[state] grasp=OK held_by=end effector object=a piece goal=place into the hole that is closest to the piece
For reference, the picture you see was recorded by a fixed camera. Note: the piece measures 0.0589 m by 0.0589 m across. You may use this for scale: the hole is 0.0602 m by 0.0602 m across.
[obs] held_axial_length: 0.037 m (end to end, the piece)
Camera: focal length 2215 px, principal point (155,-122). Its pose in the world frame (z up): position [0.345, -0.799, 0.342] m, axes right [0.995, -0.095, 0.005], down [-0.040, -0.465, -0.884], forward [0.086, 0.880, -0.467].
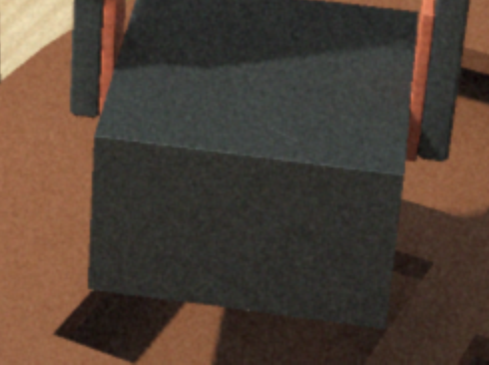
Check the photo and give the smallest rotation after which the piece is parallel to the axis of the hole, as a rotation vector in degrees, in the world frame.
[-1, -2, 0]

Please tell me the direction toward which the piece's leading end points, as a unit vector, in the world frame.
[-0.04, 0.02, -1.00]

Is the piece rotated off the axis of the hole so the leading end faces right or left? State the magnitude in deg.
left, 2 deg

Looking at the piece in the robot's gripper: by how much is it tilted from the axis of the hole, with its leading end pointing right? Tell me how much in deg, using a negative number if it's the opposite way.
-2

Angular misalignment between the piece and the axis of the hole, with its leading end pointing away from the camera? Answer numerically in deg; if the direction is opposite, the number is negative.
1

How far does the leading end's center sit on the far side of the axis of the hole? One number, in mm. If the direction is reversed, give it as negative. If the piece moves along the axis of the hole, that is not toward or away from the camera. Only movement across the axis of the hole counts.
1.9

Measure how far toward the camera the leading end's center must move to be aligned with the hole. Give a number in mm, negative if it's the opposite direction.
1.9

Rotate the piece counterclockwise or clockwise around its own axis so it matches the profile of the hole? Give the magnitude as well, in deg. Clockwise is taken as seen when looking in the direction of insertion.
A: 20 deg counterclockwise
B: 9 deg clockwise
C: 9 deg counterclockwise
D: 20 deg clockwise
D

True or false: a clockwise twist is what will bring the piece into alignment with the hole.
True

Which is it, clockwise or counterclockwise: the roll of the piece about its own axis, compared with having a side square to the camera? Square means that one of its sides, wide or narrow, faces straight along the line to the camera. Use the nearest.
clockwise
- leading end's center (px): (251,219)
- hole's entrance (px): (247,297)
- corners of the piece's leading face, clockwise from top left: (134,121), (401,155), (385,329), (87,289)
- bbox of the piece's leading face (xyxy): [87, 121, 401, 329]
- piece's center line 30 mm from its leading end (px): (262,99)
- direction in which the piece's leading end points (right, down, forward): [-0.05, 0.88, 0.48]
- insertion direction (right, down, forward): [-0.01, 0.88, 0.47]
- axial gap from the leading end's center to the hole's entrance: 19.0 mm
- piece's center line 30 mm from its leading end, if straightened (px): (255,98)
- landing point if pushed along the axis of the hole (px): (249,292)
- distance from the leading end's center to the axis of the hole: 1.9 mm
